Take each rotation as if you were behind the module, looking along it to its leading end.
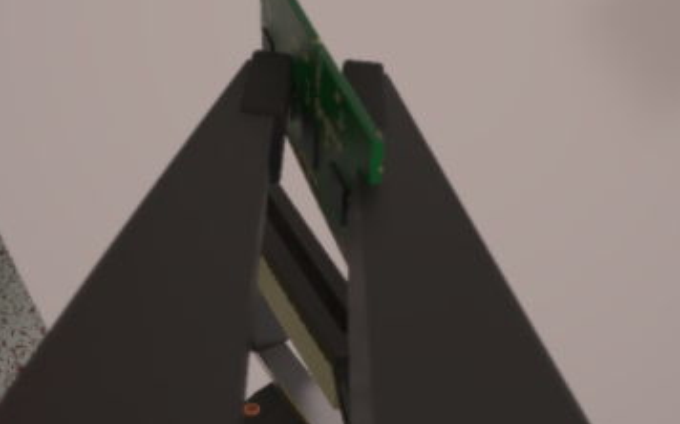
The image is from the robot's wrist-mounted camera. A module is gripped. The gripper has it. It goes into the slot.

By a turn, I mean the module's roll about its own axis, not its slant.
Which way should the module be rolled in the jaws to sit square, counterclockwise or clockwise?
Clockwise

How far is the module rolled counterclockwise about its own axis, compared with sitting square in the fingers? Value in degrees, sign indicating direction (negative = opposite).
+20
